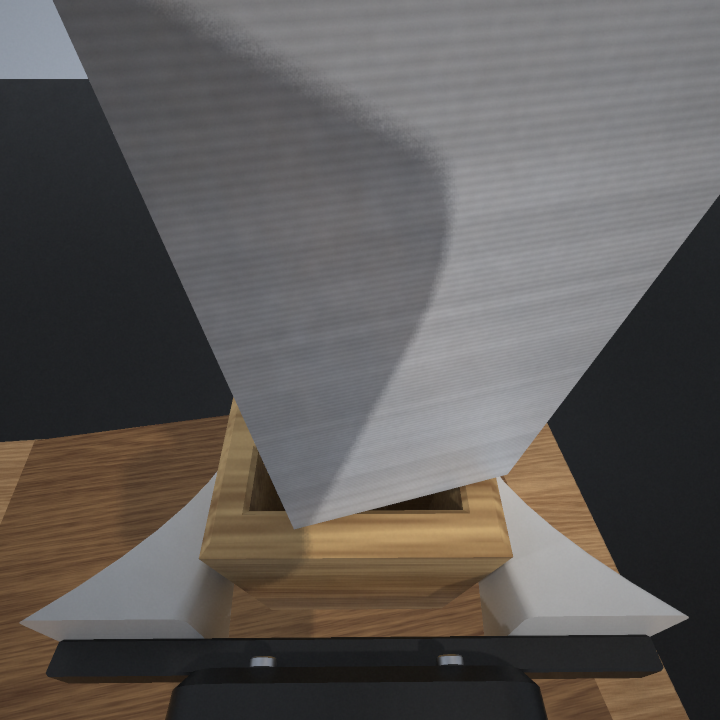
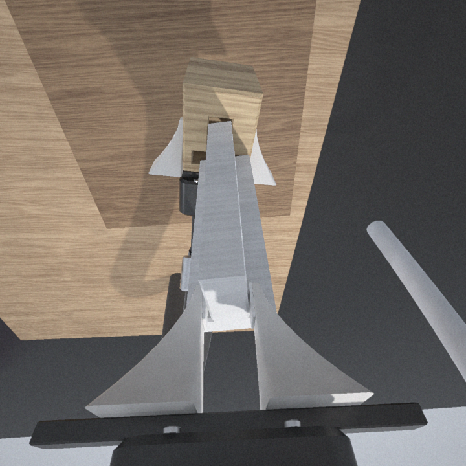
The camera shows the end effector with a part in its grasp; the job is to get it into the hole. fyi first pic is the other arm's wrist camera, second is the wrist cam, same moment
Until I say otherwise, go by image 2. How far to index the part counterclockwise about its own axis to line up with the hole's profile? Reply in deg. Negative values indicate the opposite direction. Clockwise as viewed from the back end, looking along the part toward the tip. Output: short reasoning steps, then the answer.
Across its tip, its midline runs from (199, 150) to (247, 144)
Matched to the hole, that would run from (199, 144) to (246, 149)
So it's rolled about 14° counterclockwise
So: -14

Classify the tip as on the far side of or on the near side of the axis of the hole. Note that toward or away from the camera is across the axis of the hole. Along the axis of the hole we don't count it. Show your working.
Image 2: tip at (223, 147), hole at (218, 144)
Image 1: tip at (375, 409), hole at (356, 414)
Let g be the gap along the axis, d the offset away from image 2's camera, and s the offset to the right in image 2
s ≈ 4.0 mm
In image 2 it looks 2.4 mm out along the axis: 0.44 g + 0.9 d - 0.02 s = 2.4
In image 1 it looks 0.9 mm out along the axis: 0.5 g - 0.86 d + 0.11 s = 0.9
Solving: g = 3.1 mm, d = 1.3 mm
So: Far side

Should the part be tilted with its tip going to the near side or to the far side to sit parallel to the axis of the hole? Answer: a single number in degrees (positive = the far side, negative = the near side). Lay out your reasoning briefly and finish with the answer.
If it were straight, the part would be seen about 27° from end-on
It's seen about 26° from end-on
Its back end leans 27 - 26 = 1° to the near side, so its tip points to the far side
So: -1
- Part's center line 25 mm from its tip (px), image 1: (379, 334)
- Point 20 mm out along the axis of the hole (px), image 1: (356, 360)
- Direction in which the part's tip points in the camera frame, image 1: [0.00, 0.61, 0.79]
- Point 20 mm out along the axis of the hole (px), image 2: (218, 155)
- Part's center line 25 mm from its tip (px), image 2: (223, 162)
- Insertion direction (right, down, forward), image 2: [-0.04, -0.70, 0.71]
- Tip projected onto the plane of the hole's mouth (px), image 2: (223, 145)
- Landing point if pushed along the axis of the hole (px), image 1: (374, 416)

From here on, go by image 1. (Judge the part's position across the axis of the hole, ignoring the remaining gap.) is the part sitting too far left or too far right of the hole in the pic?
too far right

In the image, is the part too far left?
No
